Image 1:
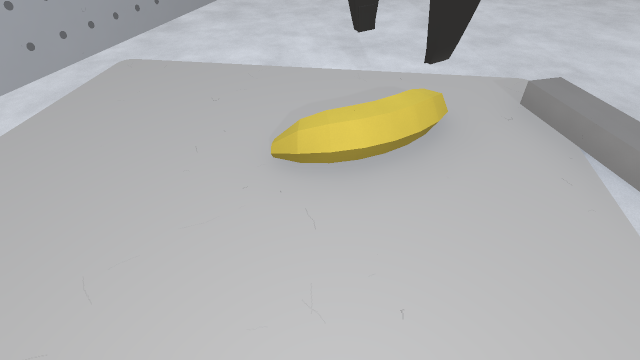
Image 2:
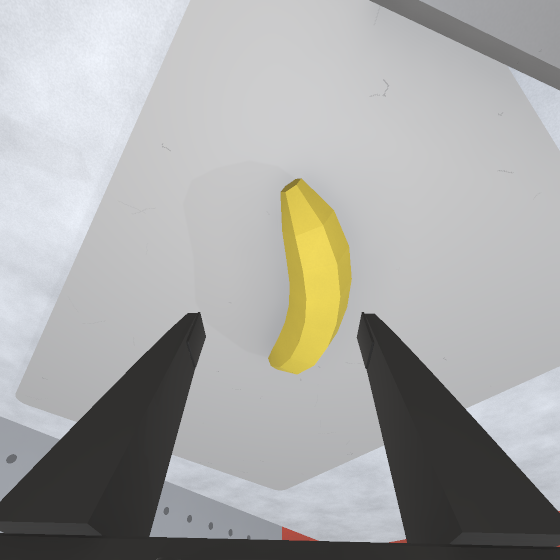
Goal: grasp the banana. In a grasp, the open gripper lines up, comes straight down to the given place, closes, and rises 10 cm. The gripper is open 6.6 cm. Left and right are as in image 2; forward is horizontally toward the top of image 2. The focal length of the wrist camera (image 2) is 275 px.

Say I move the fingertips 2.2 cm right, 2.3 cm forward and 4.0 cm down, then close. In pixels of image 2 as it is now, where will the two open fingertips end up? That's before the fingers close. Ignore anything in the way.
(259, 235) and (392, 234)

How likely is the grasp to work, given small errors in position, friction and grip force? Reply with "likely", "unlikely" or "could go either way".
could go either way

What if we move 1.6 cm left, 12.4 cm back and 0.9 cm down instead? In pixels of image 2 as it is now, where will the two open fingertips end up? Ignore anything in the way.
(211, 443) and (304, 445)

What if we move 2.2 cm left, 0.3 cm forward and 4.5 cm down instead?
(184, 264) and (302, 263)

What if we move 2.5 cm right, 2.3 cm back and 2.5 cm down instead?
(266, 324) and (387, 325)

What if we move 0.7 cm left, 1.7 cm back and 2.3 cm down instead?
(206, 317) and (330, 317)

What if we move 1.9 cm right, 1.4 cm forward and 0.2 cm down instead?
(245, 296) and (410, 296)

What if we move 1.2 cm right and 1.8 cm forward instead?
(226, 291) and (397, 291)
